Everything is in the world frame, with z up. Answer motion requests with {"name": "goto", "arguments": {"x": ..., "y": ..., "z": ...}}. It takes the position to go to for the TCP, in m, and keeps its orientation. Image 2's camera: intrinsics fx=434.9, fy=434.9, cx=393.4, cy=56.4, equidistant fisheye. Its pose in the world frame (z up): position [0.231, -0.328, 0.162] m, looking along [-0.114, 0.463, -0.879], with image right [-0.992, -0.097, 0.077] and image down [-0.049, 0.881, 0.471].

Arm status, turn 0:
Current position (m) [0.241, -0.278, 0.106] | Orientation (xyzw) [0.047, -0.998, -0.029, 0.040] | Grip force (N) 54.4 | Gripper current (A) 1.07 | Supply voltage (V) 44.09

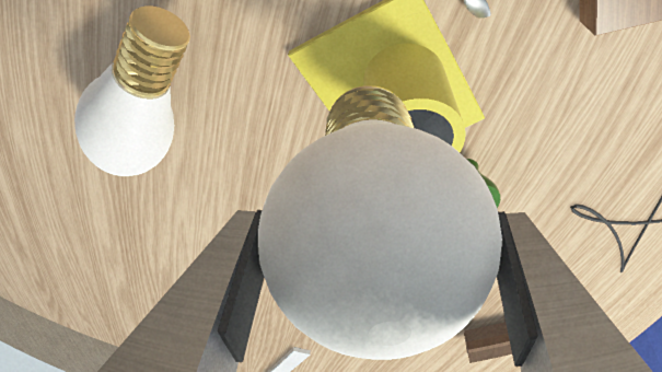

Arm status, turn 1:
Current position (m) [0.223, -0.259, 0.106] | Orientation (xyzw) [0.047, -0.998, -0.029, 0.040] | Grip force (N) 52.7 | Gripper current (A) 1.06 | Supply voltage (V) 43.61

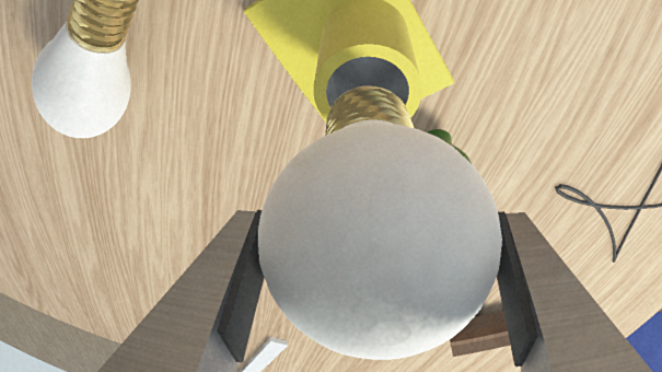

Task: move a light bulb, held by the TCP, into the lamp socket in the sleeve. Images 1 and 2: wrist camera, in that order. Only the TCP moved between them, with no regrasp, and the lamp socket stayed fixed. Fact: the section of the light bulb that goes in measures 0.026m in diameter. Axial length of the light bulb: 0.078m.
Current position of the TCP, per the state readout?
[0.223, -0.259, 0.106]
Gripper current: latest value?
1.06 A
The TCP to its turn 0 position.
{"name": "goto", "arguments": {"x": 0.241, "y": -0.278, "z": 0.106}}
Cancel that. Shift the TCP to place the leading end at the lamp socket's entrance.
{"name": "goto", "arguments": {"x": 0.223, "y": -0.263, "z": 0.096}}
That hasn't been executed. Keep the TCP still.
{"name": "goto", "arguments": {"x": 0.223, "y": -0.259, "z": 0.106}}
